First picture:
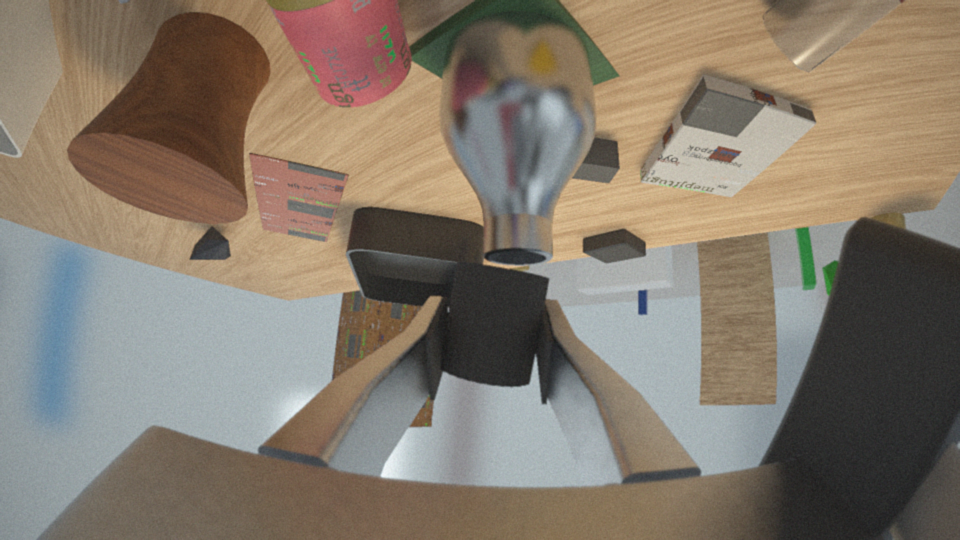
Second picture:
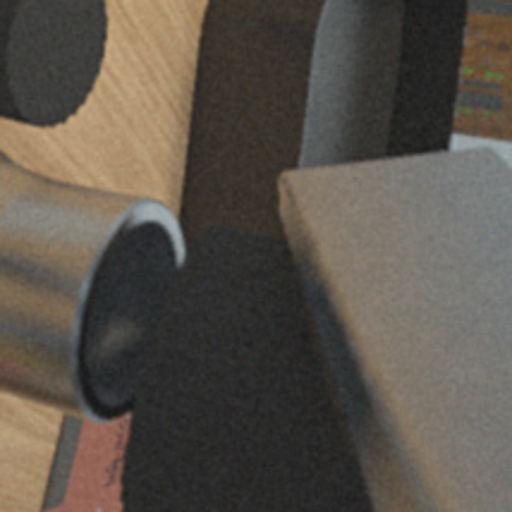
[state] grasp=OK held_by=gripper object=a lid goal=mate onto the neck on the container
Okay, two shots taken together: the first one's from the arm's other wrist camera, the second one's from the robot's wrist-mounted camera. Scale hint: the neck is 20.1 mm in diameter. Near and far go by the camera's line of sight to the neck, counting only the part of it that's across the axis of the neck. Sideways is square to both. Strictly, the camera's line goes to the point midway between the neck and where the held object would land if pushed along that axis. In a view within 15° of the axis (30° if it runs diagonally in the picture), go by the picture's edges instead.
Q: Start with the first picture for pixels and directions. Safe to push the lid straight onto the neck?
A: No. Tilt the lid's rear end 9 degrees right and 9 degrees toward the camera, pivoting on its leading end. Shift the lid 4 mm right and 2 mm away from the camera. Then guide it straight on.
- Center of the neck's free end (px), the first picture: [517, 258]
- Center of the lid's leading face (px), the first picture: [503, 270]
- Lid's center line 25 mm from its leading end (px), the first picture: [487, 358]
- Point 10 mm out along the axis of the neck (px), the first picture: [517, 293]
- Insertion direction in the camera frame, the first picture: [0.03, -0.98, 0.19]
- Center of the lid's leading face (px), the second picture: [173, 370]
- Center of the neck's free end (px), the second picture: [136, 313]
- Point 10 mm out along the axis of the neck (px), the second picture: [246, 337]
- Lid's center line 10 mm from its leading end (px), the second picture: [290, 398]
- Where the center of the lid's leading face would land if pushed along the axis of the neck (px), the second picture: [131, 360]
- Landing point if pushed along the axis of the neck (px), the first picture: [503, 256]

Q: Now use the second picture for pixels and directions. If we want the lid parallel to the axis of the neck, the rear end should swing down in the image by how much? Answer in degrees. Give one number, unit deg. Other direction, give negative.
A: -1
